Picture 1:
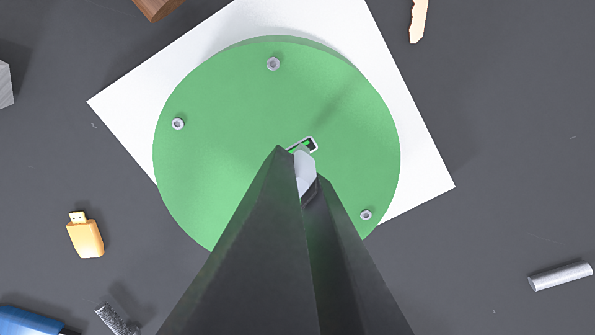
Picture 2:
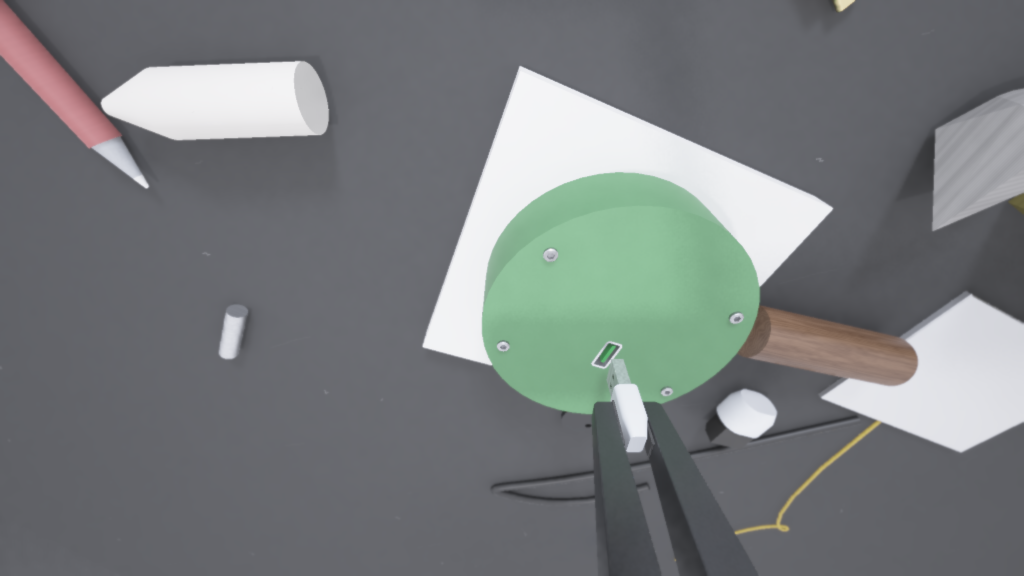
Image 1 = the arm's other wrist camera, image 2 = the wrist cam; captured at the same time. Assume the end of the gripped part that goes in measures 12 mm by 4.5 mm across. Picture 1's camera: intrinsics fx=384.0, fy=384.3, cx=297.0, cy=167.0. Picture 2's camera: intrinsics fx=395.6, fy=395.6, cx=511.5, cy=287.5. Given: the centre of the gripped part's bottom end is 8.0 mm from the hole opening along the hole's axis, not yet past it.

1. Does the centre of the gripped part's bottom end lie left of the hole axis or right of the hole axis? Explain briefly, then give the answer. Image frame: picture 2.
Tip at (614, 369), hole at (606, 355)
Gap along the axis ≈ 8.0 mm
Pushed straight in, it lands at (610, 353)
Its miss has a component of 4.0 px right
Scale that way ≈ 2.6 px/mm
Offset = 4.0 / 2.6 = 1.5 mm
So: right
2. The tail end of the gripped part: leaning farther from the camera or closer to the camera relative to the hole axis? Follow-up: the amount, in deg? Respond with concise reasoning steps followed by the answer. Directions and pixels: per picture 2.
If it were straight, the gripped part would be seen about 49° from end-on
It's seen about 52° from end-on
Its tail end leans 52 - 49 = 3° farther from the camera, so its tip points closer to the camera
So: farther, 3°
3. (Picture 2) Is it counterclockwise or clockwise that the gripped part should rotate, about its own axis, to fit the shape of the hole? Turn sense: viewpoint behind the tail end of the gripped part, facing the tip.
clockwise
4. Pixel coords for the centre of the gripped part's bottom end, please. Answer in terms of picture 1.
(295, 157)
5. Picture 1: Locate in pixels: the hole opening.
(299, 150)
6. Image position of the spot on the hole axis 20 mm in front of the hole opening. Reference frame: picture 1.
(299, 170)
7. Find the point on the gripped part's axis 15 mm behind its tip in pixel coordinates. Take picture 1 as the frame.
(295, 172)
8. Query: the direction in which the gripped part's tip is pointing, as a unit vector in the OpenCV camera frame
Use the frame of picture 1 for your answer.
[0.00, -0.37, 0.93]
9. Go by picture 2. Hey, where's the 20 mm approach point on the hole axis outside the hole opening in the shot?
(617, 396)
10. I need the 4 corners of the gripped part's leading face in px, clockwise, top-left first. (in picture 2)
(611, 358), (623, 358), (617, 379), (606, 379)
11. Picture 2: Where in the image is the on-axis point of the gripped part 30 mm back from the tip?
(636, 443)
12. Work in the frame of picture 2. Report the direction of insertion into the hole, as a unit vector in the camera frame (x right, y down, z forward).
[0.00, -0.59, 0.81]
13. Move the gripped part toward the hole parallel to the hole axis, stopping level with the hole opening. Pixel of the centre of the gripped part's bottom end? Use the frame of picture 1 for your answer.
(295, 149)
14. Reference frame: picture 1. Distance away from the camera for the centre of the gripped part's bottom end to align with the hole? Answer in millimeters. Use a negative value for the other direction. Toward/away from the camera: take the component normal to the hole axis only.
0.2
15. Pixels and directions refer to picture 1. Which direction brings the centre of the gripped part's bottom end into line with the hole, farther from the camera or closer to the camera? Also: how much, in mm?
farther, 0.2 mm
